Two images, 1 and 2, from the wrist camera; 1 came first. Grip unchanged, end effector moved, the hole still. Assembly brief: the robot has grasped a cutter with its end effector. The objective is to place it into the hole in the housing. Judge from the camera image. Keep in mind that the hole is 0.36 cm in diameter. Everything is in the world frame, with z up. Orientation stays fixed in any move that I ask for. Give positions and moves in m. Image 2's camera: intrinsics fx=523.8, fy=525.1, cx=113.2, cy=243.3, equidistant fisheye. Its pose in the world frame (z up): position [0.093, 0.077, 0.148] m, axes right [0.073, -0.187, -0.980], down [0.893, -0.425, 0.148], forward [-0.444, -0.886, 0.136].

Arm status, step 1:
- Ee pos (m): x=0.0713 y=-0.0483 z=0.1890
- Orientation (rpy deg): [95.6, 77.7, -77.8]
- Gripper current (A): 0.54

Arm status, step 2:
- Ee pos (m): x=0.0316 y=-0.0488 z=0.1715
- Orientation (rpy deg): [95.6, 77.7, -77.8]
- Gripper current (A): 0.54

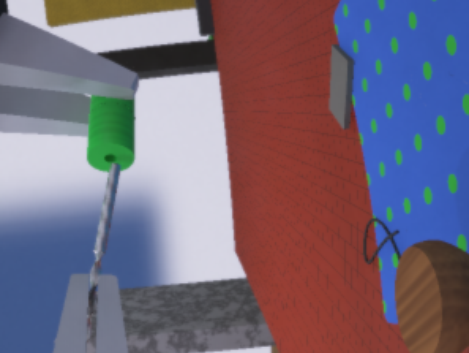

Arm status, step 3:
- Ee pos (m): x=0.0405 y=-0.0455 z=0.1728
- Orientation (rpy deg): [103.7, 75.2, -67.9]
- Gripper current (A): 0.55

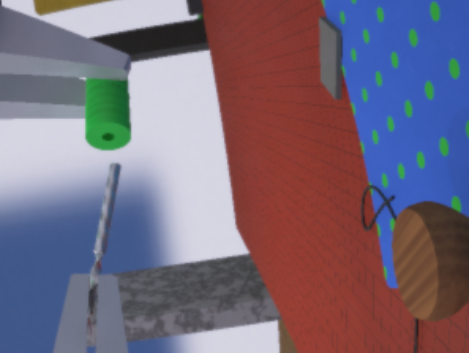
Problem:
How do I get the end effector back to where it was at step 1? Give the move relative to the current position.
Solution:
x=0.0308 y=-0.0028 z=0.0162
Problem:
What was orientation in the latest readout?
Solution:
[103.7, 75.2, -67.9]
